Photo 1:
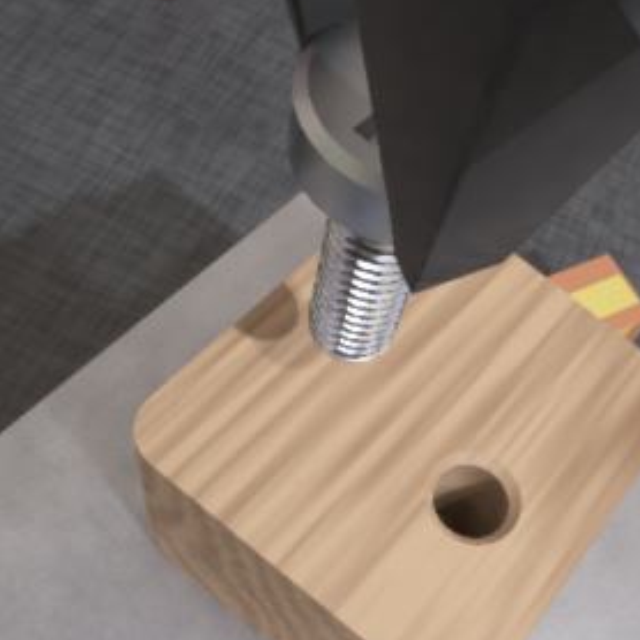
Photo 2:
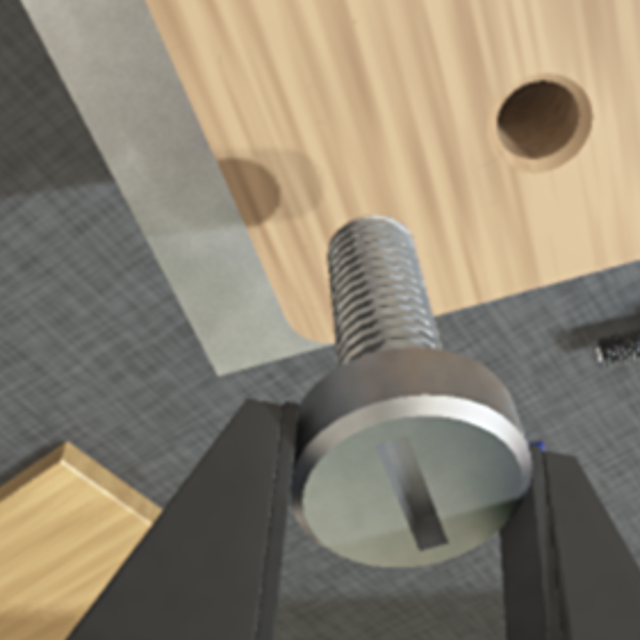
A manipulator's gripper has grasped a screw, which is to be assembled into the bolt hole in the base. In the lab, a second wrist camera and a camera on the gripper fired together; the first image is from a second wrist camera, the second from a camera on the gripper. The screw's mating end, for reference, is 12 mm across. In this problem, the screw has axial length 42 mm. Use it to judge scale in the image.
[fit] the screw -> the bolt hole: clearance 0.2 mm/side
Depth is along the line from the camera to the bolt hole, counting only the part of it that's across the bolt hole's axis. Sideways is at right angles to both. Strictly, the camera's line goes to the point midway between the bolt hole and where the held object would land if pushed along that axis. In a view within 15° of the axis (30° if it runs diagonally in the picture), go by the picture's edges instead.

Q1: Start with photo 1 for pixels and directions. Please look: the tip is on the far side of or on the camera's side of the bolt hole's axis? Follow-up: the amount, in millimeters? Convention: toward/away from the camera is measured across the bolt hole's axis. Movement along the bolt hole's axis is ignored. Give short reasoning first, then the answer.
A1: Photo 1: tip at [350, 326], bolt hole at [473, 497]
Photo 2: tip at [370, 251], bolt hole at [540, 125]
Let g be the gap along the axis, d the offset away from photo 1's camera, and s the offset to the right in photo 1
s ≈ -26.6 mm
In photo 1 it looks 8.7 mm out along the axis: 0.46 g + 0.87 d + 0.19 s = 8.7
In photo 2 it looks 3.4 mm out along the axis: 0.46 g - 0.89 d = 3.4
Solving: g = 18.8 mm, d = 5.9 mm
Final answer: Far side, 5.9 mm
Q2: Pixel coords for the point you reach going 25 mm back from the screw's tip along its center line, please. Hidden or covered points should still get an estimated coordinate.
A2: [383, 211]
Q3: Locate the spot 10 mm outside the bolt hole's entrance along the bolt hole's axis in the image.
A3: [492, 471]
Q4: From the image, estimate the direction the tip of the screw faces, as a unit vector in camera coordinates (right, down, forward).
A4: [-0.24, 0.39, 0.89]
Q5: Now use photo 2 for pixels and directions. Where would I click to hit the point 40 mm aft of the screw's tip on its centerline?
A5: [410, 479]
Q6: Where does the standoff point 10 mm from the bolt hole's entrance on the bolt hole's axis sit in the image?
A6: [556, 154]
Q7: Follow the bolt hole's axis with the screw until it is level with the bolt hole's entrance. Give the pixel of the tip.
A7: [363, 184]
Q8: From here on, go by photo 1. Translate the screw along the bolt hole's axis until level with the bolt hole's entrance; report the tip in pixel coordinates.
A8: [332, 393]
